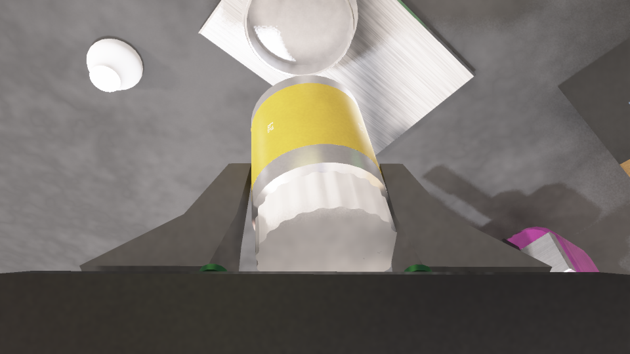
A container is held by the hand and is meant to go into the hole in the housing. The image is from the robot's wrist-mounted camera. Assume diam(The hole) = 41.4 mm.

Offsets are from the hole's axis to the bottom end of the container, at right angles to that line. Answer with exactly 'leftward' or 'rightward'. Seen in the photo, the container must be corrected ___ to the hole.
leftward

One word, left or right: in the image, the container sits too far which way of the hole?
right

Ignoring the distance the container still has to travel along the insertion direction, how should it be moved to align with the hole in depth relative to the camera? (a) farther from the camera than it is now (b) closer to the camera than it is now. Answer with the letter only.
b

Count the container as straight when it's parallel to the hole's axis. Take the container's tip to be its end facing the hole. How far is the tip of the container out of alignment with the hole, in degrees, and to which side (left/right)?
7 degrees, left
